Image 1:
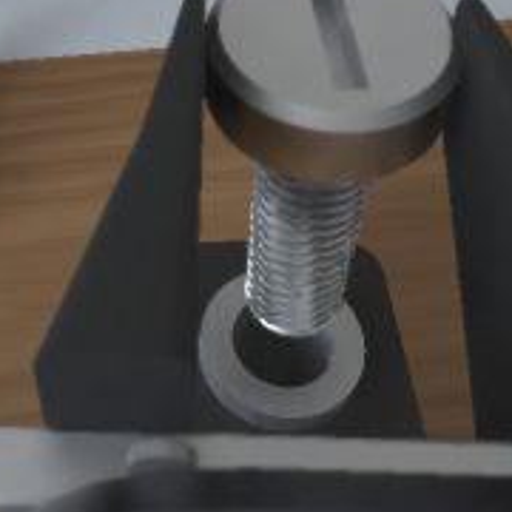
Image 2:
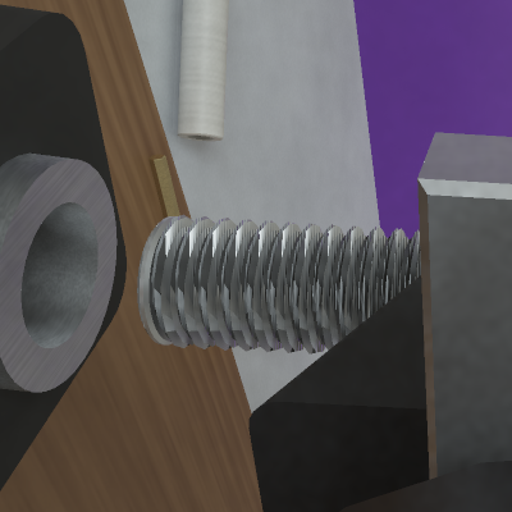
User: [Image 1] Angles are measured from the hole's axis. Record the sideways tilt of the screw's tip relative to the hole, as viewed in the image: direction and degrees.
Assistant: Right, 5°
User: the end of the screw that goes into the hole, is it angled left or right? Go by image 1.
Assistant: right
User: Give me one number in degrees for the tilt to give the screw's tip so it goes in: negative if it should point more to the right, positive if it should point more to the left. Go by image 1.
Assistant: +5°
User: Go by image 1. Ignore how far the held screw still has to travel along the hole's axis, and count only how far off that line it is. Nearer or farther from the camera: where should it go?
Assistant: nearer
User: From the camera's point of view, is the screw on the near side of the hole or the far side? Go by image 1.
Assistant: The far side.
